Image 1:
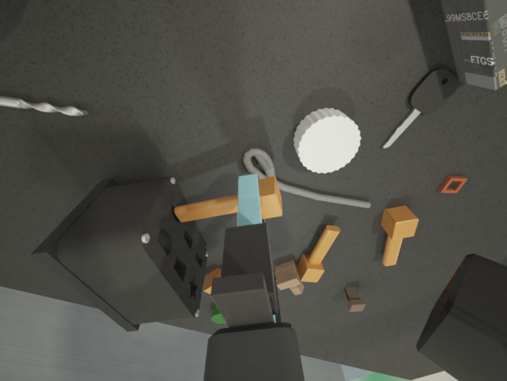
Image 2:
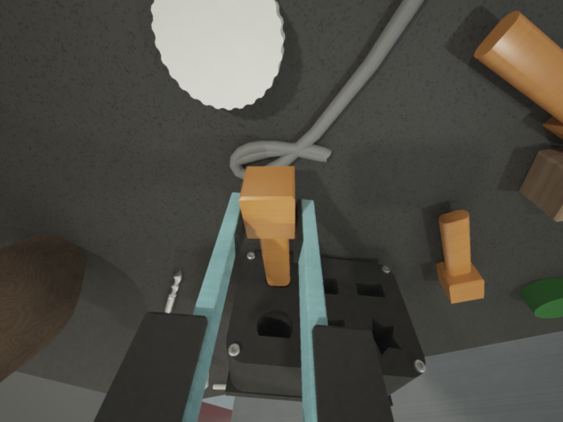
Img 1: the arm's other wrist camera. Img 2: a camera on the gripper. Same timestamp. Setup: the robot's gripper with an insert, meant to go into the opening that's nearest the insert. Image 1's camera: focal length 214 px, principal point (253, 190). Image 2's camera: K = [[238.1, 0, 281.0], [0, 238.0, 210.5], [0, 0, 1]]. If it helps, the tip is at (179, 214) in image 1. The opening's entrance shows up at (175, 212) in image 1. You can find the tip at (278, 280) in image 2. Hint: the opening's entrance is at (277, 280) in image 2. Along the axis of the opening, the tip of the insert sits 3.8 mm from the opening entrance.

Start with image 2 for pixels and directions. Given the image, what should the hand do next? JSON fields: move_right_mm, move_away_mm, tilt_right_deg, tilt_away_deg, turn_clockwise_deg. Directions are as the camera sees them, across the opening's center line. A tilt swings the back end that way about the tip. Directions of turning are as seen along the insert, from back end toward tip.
{"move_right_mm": -0.4, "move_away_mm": 2.4, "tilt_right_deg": 7, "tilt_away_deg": 7, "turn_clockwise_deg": 1}

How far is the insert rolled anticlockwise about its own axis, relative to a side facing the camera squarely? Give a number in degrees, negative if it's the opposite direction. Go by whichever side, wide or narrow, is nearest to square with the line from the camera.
-8
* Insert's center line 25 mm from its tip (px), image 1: (207, 209)
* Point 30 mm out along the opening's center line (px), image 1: (210, 207)
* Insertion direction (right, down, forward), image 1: [-0.99, 0.15, 0.06]
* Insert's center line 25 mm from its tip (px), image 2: (276, 259)
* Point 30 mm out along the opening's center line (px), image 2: (282, 251)
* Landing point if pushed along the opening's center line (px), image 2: (277, 283)
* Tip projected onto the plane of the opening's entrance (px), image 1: (175, 215)

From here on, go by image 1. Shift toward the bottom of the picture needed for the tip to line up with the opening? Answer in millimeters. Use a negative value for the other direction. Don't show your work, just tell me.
-1.7

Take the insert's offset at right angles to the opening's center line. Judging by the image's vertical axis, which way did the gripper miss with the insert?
Down
